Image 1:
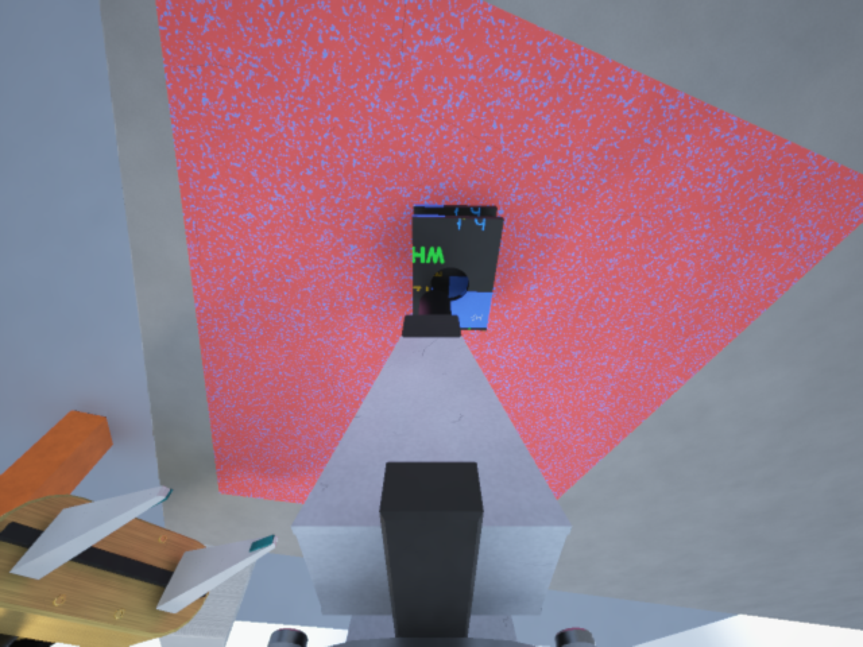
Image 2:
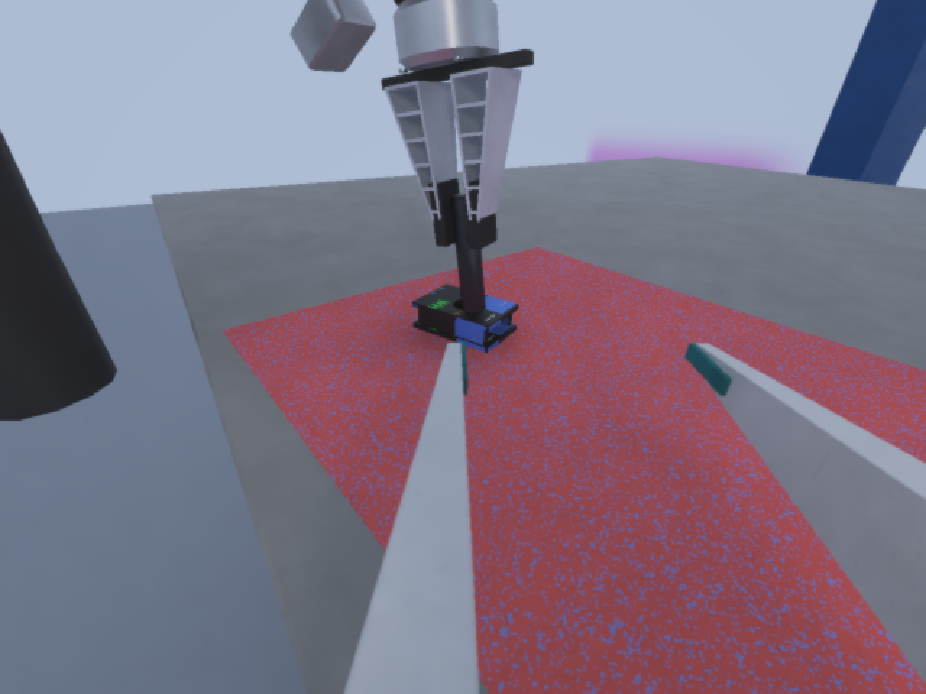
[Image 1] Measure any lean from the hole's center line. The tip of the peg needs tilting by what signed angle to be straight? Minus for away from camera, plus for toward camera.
+8°
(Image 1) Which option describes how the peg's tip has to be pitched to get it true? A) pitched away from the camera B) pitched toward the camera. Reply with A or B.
B
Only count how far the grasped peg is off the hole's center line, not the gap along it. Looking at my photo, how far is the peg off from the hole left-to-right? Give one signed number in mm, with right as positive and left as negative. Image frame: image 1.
-8.5 mm
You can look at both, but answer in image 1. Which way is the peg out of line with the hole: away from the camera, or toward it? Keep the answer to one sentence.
It is out of line away from the camera.
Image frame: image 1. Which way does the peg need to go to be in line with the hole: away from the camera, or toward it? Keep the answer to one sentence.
It needs to go toward the camera.
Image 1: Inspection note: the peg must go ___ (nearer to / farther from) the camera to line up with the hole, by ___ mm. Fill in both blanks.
Nearer to, 9.4 mm
